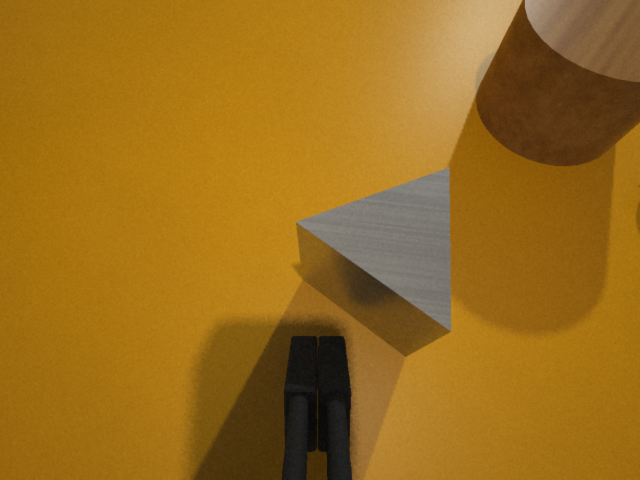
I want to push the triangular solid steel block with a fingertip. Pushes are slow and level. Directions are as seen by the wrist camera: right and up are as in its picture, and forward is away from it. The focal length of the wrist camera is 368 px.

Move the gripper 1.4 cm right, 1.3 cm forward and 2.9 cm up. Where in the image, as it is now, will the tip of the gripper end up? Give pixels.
[359, 260]

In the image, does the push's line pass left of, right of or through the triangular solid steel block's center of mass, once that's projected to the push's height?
Left of it

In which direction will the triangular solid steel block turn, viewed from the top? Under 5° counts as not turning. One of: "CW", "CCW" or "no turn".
CW
